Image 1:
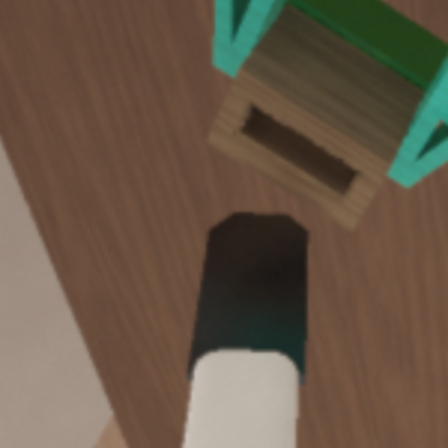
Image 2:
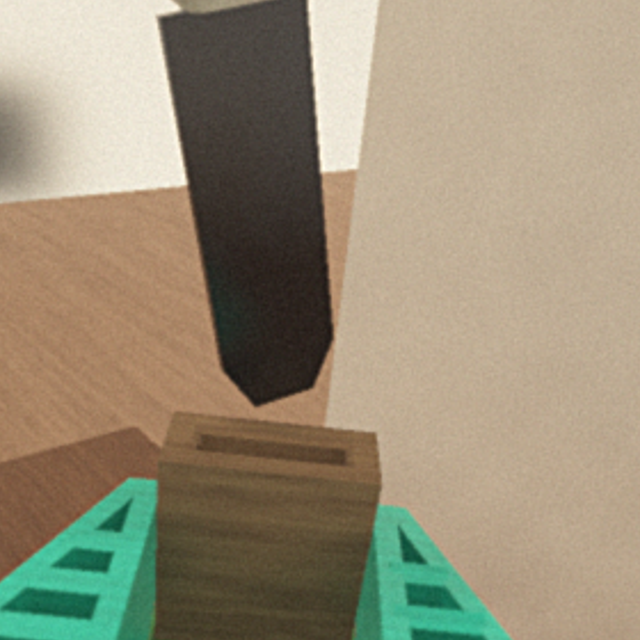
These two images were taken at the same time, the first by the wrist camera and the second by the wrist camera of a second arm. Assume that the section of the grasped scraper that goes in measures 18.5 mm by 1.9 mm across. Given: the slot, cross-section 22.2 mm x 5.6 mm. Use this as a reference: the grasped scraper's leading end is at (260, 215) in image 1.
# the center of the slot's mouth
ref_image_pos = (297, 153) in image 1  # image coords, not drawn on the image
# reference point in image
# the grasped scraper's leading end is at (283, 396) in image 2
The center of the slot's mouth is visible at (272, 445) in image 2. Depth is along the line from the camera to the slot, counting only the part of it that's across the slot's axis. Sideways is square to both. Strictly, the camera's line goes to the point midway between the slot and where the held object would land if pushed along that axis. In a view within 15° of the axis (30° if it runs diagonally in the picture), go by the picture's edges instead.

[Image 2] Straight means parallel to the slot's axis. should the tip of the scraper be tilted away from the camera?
no

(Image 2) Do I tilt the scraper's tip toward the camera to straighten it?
Yes.

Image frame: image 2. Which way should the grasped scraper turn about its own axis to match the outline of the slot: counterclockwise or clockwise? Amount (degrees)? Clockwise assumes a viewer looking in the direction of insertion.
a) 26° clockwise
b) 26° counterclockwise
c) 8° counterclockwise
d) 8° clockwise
a

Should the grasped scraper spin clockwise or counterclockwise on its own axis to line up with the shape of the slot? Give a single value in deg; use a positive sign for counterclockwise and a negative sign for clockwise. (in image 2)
-26

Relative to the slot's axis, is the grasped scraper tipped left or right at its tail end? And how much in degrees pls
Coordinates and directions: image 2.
left, 12°

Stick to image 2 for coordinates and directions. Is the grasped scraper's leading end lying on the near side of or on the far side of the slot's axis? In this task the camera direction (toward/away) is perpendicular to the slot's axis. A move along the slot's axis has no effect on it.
far side

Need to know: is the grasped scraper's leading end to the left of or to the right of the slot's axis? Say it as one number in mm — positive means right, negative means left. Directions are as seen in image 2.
1

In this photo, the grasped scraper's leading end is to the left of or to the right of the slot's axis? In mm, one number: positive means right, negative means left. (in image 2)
1
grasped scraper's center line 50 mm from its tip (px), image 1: (248, 360)
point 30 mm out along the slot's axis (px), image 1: (252, 230)
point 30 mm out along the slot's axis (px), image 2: (294, 241)
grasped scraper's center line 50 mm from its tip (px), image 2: (238, 49)
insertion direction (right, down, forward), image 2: [-0.09, 0.83, 0.56]
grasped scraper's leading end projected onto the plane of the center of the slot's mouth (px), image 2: (282, 404)
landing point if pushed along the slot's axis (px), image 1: (262, 211)

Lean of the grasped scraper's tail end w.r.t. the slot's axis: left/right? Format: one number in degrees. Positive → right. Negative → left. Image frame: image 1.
11
